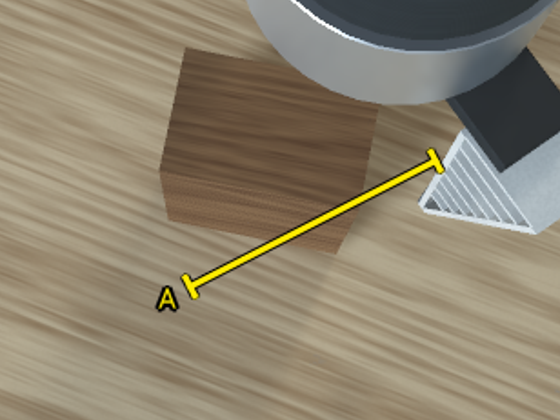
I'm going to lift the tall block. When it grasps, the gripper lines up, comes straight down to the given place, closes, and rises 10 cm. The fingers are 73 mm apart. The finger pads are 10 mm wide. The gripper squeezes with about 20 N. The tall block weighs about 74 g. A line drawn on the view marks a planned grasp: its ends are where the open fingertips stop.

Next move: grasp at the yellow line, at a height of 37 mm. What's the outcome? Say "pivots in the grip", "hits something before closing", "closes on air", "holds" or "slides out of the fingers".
slides out of the fingers
